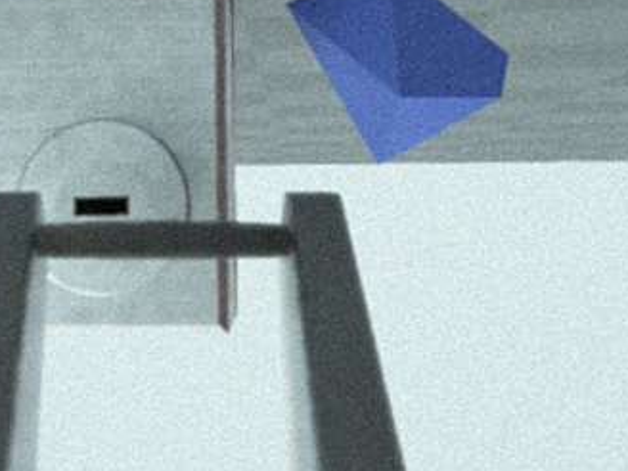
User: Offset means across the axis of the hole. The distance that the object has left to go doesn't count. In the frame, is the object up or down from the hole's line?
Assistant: It's down from the line in the frame.
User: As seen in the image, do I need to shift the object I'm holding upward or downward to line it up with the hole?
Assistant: upward
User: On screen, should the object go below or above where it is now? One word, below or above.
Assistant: above
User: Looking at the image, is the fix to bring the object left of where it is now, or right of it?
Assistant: The fix is to bring it left.
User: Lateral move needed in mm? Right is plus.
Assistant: -9.2 mm
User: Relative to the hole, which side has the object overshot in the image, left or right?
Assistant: Right
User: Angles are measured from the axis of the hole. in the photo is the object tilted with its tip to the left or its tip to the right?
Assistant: left
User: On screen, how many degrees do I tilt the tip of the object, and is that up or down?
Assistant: 2.5°, up
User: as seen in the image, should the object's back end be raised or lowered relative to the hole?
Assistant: it should be lowered.
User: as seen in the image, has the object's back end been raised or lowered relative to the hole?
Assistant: it's been raised.
